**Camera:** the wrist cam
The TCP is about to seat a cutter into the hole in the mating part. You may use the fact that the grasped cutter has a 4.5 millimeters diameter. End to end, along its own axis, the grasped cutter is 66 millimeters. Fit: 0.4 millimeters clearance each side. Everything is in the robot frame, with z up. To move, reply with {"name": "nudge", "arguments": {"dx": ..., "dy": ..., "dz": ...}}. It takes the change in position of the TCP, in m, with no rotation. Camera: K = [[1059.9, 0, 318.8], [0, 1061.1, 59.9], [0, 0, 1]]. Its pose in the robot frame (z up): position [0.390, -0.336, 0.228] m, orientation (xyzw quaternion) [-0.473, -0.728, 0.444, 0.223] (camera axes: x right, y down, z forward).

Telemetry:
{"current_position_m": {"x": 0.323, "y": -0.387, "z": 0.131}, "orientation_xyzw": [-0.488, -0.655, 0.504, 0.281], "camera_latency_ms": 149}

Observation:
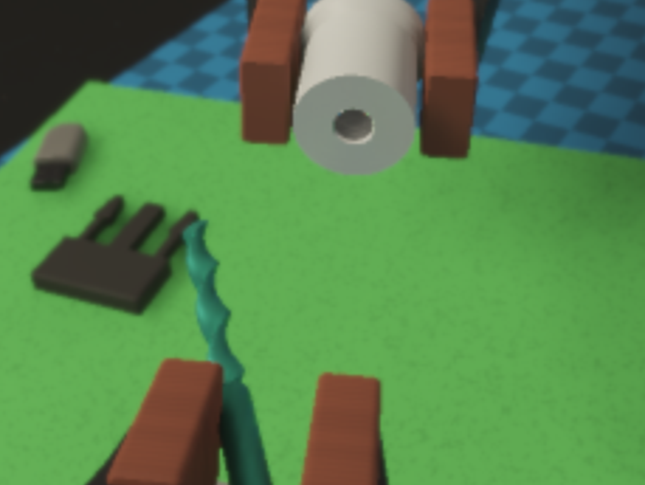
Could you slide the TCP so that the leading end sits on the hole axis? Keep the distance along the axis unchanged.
{"name": "nudge", "arguments": {"dx": -0.009, "dy": 0.023, "dz": 0.016}}
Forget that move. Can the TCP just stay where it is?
{"name": "nudge", "arguments": {"dx": 0.000, "dy": 0.000, "dz": 0.000}}
